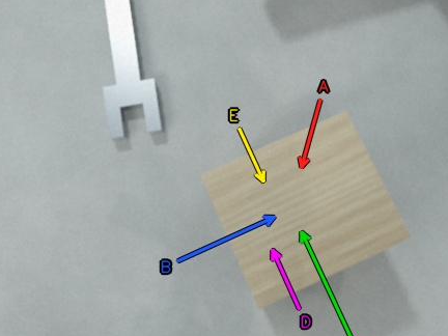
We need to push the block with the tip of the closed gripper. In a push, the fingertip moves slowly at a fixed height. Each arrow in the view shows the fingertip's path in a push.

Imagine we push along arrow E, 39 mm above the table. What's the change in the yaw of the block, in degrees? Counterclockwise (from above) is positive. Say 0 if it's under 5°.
13
